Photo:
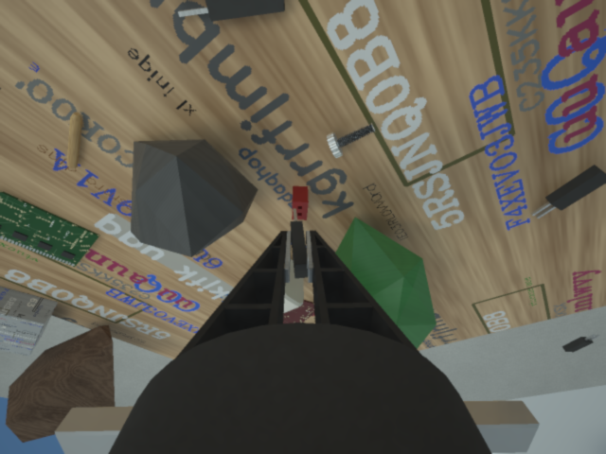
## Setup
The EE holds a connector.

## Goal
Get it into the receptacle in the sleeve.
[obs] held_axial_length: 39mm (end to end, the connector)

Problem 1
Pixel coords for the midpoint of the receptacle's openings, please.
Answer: (299, 211)
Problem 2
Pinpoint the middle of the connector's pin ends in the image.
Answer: (294, 212)
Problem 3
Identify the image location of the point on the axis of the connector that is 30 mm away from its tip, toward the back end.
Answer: (299, 256)
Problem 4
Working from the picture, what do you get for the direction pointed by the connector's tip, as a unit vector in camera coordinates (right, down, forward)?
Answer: [-0.10, -0.72, 0.68]
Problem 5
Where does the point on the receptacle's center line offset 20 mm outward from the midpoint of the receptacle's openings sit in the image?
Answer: (300, 238)
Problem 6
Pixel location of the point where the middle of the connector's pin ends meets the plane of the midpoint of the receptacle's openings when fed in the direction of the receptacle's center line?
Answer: (294, 208)
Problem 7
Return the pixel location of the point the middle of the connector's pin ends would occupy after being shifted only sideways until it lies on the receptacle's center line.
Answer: (299, 216)
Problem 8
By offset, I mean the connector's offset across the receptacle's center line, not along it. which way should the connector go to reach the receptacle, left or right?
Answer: right
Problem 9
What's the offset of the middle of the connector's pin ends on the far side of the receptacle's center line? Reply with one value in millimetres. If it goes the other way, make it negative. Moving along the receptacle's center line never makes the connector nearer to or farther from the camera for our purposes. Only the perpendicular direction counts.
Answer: -2.4
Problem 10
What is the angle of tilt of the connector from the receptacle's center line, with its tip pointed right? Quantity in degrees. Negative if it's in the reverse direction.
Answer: -4.8
